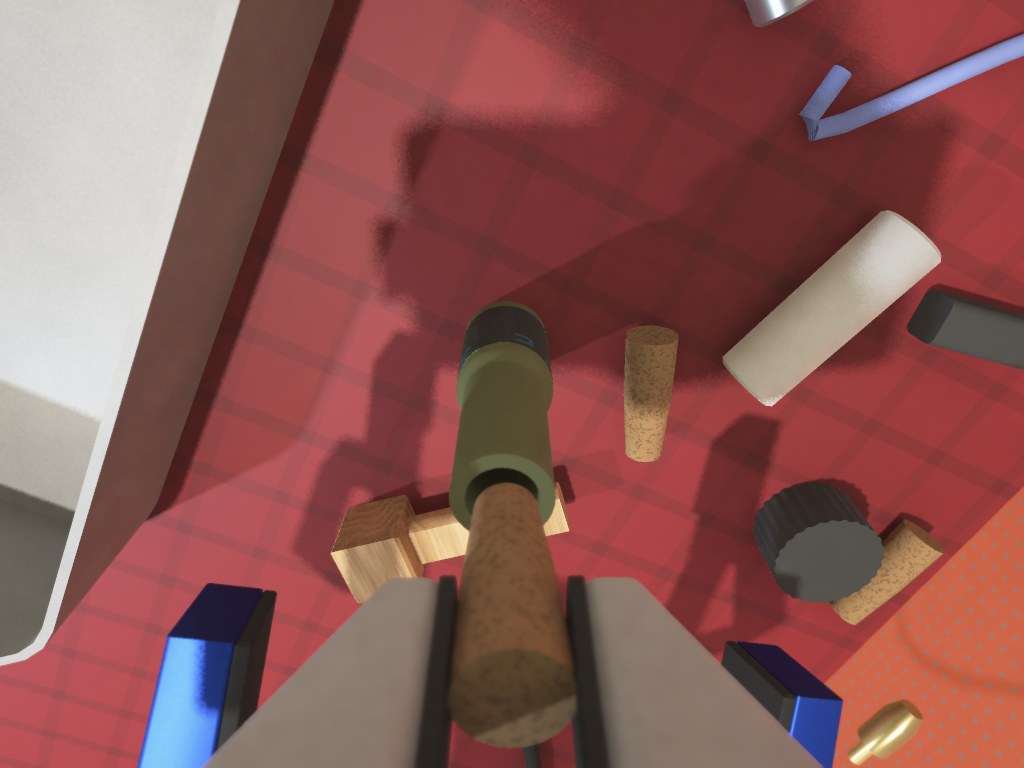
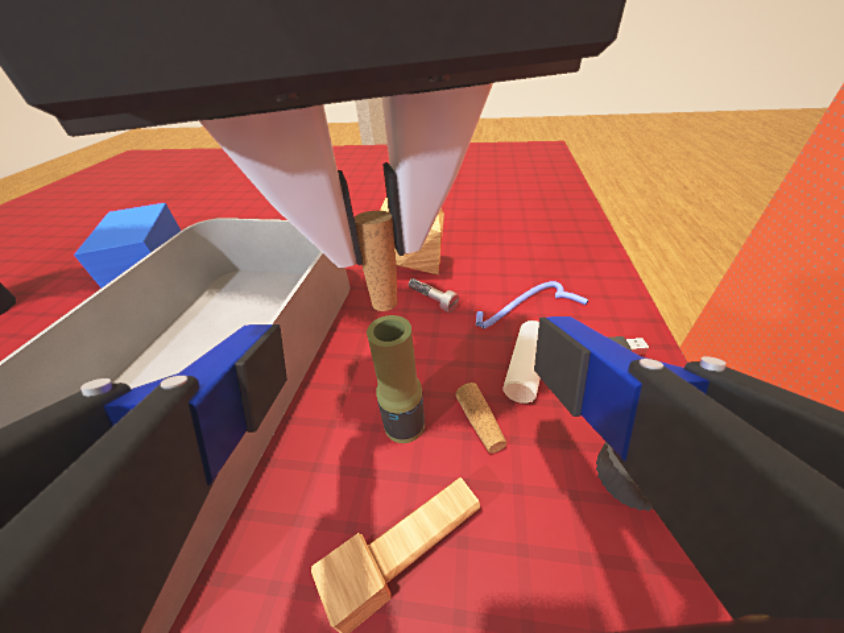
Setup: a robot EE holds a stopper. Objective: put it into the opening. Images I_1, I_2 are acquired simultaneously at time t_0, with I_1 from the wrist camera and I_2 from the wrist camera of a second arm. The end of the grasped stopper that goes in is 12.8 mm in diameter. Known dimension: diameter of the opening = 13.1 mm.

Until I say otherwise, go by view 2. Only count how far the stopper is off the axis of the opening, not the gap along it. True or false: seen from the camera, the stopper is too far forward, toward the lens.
False

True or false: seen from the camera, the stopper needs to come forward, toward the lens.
True

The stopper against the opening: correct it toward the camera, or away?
toward the camera

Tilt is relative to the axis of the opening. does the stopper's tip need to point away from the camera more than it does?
yes
